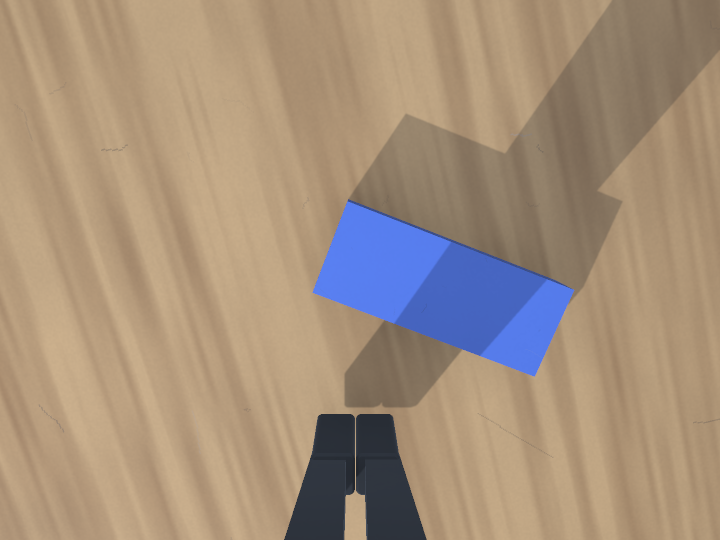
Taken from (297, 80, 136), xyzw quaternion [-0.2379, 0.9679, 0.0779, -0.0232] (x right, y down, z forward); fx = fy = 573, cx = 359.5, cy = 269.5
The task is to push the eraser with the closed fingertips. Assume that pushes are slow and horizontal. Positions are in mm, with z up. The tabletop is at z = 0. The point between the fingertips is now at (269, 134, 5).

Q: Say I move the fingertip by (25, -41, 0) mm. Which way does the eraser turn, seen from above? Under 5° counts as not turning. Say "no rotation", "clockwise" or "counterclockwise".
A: clockwise
